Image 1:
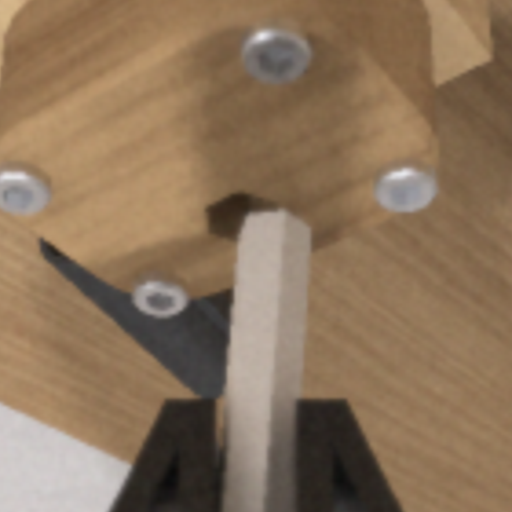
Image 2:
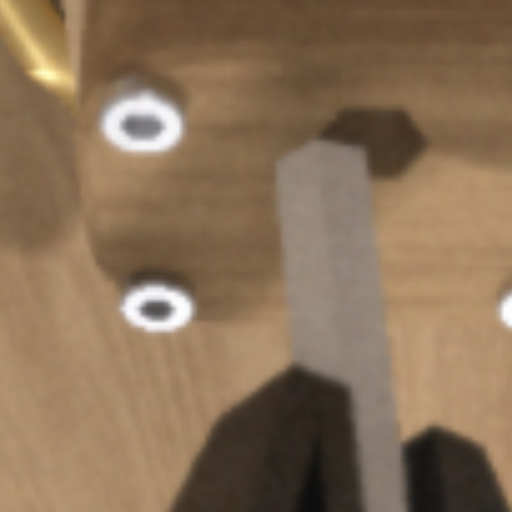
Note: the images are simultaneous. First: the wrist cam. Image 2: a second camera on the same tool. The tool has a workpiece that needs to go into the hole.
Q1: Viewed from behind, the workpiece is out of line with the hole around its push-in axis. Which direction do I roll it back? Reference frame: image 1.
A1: Counterclockwise
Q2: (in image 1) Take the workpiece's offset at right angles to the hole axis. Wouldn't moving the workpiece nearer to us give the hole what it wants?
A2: No
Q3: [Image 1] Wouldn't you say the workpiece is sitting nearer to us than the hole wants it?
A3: Yes
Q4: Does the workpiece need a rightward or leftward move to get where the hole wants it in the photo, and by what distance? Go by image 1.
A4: Leftward, 3.2 mm
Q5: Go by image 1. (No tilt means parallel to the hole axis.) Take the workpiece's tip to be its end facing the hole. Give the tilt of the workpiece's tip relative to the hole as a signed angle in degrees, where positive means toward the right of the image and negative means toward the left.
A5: +3°
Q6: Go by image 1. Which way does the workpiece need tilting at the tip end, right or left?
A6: Left
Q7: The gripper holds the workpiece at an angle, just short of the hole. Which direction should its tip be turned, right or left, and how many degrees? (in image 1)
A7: Left, 3 degrees
